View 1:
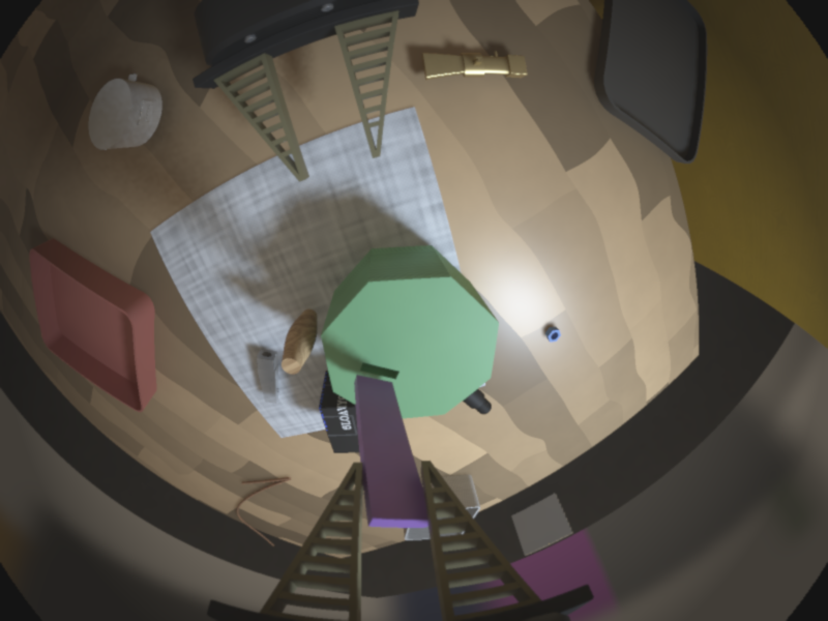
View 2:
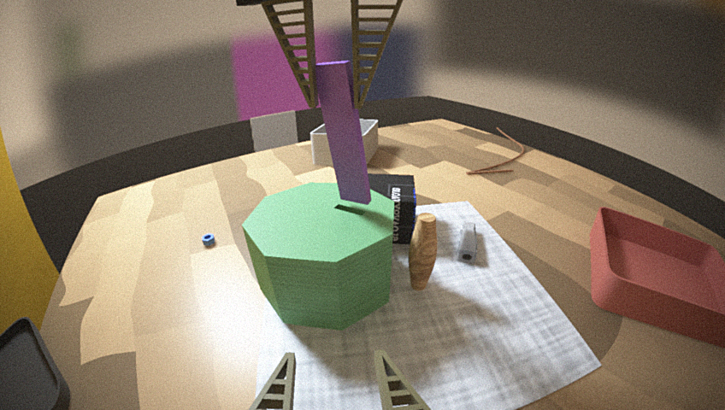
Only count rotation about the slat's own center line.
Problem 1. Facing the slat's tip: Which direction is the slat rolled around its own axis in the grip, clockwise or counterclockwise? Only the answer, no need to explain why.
counterclockwise
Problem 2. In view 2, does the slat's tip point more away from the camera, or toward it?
away
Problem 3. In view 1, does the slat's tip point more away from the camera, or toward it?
away
